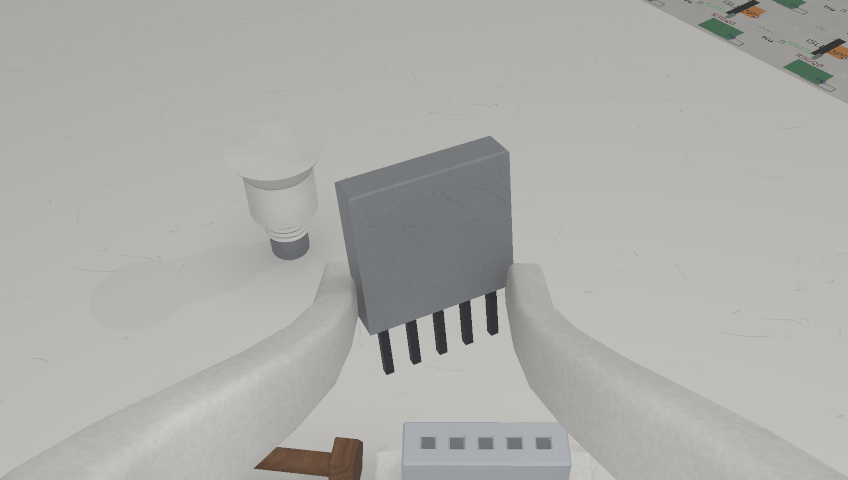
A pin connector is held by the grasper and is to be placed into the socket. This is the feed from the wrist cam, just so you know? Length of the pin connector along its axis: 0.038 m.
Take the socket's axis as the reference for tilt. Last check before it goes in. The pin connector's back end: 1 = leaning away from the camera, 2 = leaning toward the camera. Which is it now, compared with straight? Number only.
1

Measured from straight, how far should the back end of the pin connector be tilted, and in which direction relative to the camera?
6°, toward the camera

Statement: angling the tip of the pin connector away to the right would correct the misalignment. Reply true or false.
false

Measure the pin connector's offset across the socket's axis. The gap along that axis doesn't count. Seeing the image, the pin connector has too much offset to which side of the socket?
The left

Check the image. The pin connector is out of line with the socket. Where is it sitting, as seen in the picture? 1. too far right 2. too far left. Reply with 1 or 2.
2

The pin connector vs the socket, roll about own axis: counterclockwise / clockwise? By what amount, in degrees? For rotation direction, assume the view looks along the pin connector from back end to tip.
25 degrees counterclockwise

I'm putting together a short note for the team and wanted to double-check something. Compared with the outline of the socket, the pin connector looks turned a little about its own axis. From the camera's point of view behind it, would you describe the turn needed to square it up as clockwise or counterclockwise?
Clockwise

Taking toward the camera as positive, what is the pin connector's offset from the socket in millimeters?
-10 mm

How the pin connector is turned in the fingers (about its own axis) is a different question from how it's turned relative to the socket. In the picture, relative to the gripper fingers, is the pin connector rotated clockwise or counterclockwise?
It's rotated counterclockwise.

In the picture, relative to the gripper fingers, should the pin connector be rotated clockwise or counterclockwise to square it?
It should be rotated clockwise.

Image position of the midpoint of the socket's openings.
(485, 442)

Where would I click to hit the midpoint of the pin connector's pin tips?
(441, 351)

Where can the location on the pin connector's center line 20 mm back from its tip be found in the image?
(432, 260)

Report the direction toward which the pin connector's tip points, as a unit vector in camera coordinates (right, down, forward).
[0.09, 0.81, 0.57]

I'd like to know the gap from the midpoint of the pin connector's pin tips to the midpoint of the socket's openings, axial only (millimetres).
12

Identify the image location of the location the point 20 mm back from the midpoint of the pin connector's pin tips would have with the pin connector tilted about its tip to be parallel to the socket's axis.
(441, 268)

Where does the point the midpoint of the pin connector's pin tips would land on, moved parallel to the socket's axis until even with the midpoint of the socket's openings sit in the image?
(442, 394)
